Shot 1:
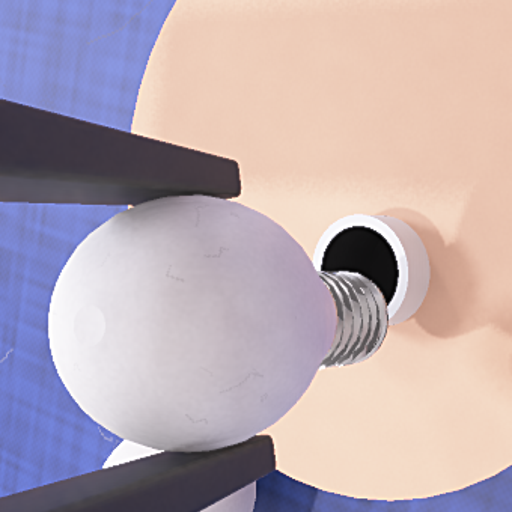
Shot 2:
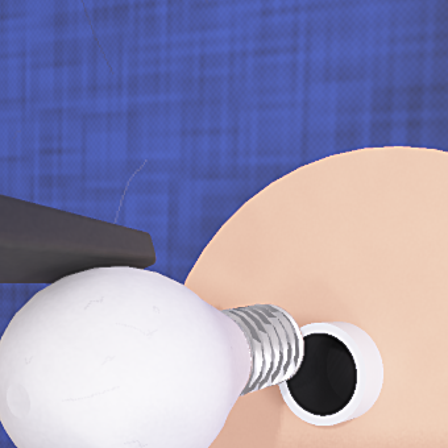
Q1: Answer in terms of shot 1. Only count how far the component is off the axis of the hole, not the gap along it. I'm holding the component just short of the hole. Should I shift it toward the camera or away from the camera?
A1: I should shift it away from the camera.
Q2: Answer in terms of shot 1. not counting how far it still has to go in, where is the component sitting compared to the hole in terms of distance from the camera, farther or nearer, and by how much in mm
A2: nearer, 3 mm
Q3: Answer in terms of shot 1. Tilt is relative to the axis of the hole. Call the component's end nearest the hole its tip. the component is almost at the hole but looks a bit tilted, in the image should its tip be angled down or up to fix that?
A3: its tip should be angled up.
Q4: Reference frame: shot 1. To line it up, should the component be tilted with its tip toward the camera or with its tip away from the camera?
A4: Tilt it 4° with its tip toward the camera.
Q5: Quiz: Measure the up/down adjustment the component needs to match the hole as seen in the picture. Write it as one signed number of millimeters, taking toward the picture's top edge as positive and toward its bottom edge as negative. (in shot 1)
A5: +8 mm
